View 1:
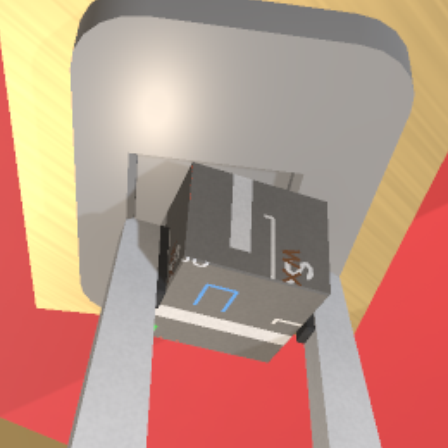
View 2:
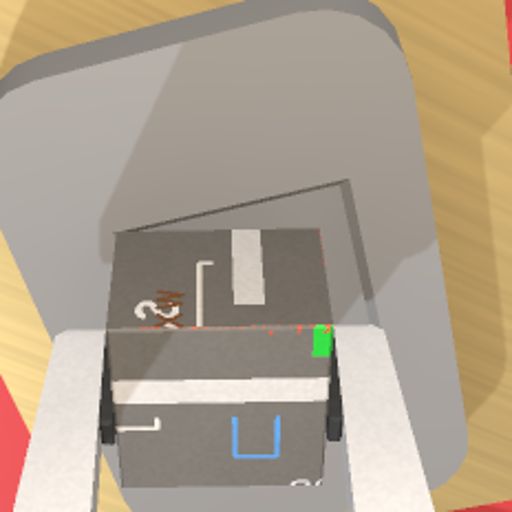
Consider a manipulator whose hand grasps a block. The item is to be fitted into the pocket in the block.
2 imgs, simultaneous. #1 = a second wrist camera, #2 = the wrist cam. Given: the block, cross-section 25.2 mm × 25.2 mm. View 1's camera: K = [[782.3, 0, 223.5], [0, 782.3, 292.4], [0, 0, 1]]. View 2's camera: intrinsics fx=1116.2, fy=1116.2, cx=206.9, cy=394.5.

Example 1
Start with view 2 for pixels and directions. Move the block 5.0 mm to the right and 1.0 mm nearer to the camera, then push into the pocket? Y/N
No. Turn the block 14 degrees anticlockwise, as seen from its back end. Then make that move, and slide it straight in.
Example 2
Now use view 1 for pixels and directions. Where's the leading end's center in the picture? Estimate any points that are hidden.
(234, 223)
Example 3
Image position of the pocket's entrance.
(207, 219)
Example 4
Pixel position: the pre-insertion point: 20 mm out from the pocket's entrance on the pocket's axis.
(200, 310)
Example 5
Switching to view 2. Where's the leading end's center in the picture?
(219, 310)
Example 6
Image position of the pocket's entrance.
(257, 301)
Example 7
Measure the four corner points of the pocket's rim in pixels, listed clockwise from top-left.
(125, 239), (340, 190), (377, 359), (184, 398)
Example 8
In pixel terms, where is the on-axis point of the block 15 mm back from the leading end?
(220, 384)
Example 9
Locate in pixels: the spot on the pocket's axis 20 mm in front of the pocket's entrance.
(263, 402)
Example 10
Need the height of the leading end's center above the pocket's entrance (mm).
0.1 mm
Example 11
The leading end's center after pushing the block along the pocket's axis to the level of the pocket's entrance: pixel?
(219, 309)
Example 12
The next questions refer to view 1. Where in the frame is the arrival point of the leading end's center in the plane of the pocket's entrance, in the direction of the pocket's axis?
(234, 222)
